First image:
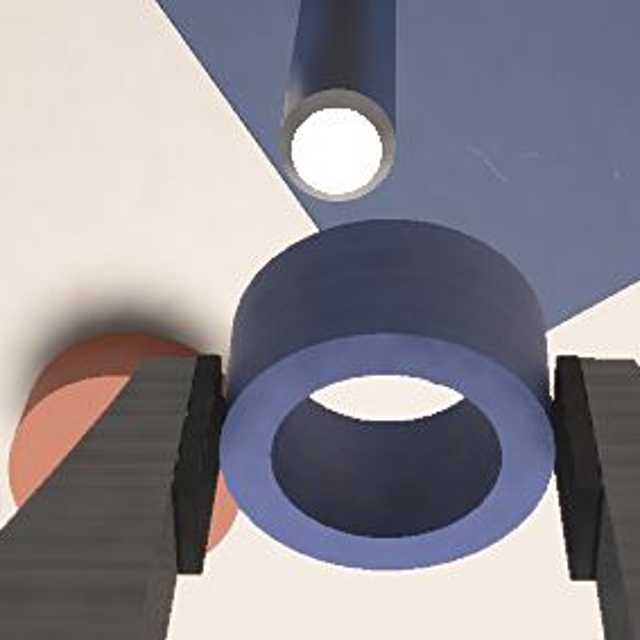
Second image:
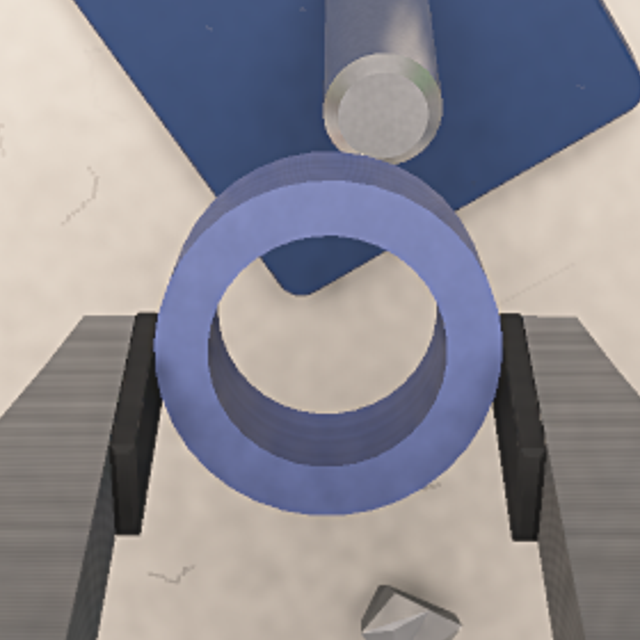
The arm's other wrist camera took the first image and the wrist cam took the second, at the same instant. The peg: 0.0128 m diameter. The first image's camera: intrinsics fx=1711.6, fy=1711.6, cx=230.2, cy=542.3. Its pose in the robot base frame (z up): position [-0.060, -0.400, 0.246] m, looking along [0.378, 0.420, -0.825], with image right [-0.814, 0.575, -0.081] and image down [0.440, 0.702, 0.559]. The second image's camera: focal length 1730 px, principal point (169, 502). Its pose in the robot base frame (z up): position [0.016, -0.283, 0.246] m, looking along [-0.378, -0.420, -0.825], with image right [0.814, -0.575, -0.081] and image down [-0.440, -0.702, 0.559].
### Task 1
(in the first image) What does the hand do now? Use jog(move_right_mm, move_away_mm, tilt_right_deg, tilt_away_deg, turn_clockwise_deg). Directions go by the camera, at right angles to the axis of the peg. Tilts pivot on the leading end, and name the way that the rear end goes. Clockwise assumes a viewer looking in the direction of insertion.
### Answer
jog(-5.8, 0.1, 0, -14, 0)
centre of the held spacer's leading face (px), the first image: (387, 343)
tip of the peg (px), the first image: (336, 151)
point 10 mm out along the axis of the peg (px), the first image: (333, 187)
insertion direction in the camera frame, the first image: [0.08, -0.56, 0.82]
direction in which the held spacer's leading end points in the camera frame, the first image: [0.07, -0.74, 0.67]
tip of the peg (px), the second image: (382, 116)
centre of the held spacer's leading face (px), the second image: (326, 309)
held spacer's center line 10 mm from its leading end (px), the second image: (326, 339)
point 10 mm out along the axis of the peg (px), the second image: (385, 152)
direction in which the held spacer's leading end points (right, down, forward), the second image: [0.09, -0.35, 0.93]
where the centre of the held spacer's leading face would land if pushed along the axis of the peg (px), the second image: (329, 115)
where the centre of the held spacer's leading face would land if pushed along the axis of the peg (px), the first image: (389, 152)
